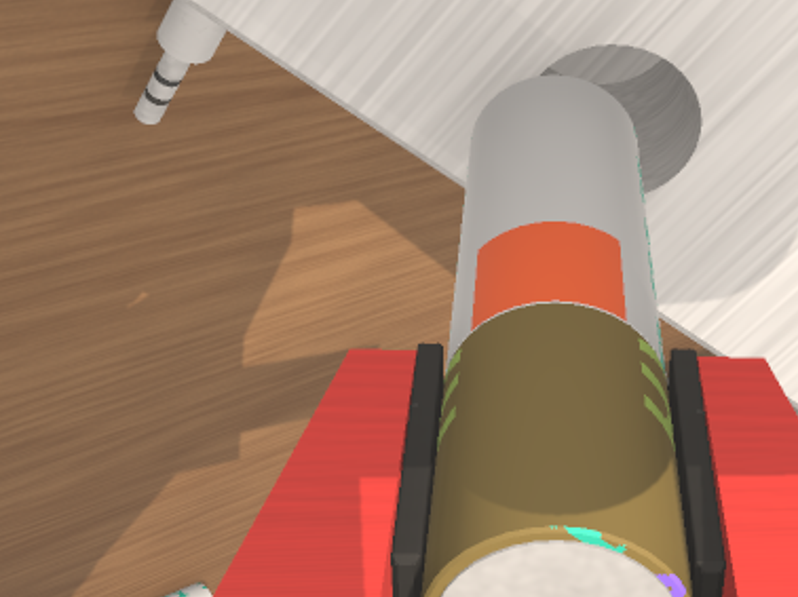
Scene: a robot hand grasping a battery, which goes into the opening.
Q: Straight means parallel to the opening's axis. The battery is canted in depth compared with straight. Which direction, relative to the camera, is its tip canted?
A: Away from the camera
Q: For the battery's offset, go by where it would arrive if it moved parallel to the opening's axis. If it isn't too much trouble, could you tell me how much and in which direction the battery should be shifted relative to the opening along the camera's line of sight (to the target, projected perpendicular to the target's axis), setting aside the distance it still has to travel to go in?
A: 1 mm toward the camera
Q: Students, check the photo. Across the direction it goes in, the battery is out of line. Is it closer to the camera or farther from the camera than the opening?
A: Farther
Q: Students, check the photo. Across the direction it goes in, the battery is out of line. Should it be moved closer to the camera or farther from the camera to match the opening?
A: Closer
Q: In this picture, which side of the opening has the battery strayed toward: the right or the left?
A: It has strayed toward the left.
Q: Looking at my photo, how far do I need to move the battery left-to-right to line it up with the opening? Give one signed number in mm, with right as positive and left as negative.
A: +5 mm
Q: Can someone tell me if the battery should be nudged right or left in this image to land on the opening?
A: It should be nudged right.
